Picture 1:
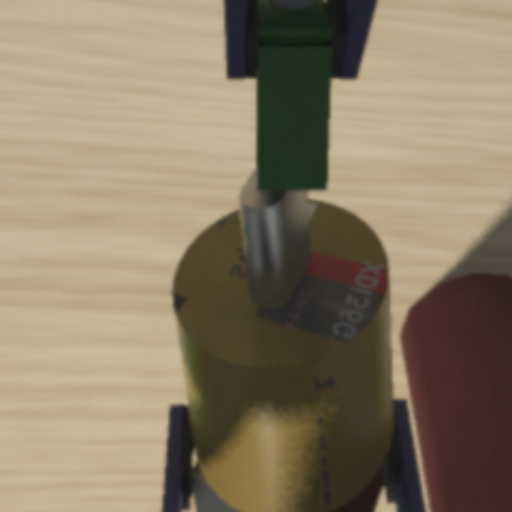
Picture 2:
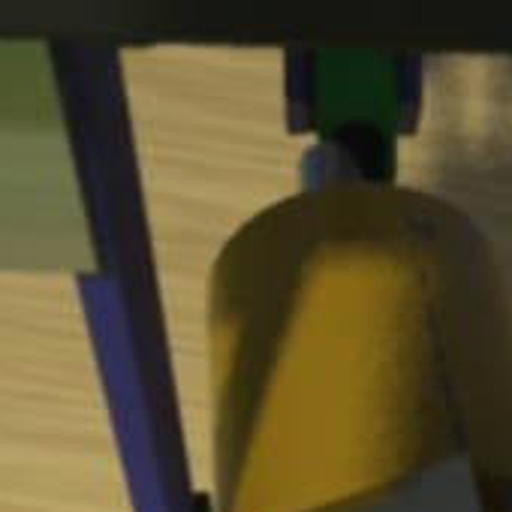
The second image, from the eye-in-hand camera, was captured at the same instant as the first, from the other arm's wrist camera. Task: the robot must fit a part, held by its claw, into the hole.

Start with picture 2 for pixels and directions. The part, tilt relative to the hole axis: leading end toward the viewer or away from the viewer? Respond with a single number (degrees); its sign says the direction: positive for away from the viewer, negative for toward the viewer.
-14

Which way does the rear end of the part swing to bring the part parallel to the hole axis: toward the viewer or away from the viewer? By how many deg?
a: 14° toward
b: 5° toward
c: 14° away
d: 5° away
a

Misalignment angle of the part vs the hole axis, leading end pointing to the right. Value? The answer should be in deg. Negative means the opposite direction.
-4

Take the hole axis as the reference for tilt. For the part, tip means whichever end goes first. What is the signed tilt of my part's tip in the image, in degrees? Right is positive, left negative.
-4°

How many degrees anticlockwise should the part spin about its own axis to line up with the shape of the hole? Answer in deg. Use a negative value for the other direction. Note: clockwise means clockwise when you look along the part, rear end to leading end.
-26

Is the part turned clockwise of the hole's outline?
No.

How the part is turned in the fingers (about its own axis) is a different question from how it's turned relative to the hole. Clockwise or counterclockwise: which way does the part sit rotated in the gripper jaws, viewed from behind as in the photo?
Counterclockwise

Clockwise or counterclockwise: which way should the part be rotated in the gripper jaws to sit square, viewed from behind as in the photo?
Clockwise
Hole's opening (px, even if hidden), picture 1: [289, 164]
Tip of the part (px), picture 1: [272, 176]
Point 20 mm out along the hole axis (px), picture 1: [287, 264]
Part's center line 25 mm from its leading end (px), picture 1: [281, 277]
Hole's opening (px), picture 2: [357, 179]
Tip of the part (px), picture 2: [338, 186]
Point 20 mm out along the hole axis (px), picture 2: [363, 248]
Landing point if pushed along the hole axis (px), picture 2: [338, 178]
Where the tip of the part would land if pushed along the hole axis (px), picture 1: [272, 164]

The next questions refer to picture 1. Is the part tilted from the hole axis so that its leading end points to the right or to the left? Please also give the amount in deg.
4° left

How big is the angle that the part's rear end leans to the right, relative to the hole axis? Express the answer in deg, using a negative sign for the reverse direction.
4
